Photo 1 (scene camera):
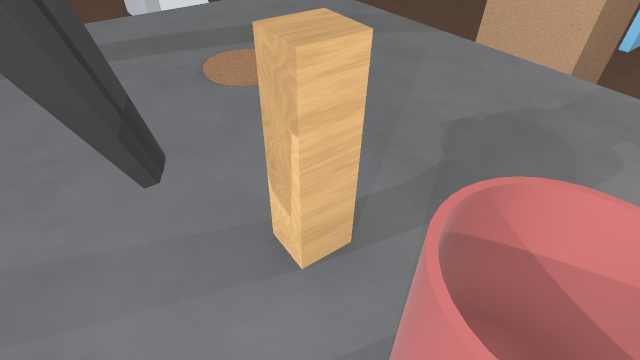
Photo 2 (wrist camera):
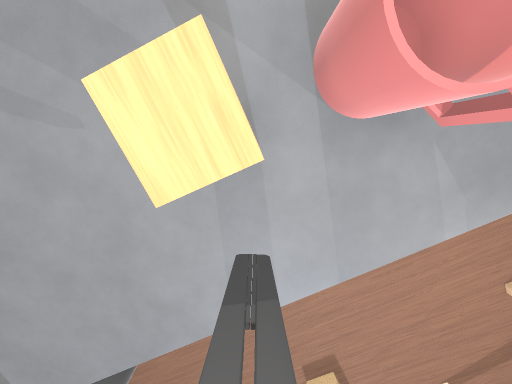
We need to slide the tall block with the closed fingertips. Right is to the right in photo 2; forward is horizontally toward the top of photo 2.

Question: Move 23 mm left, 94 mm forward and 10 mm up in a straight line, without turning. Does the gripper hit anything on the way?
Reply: Yes.
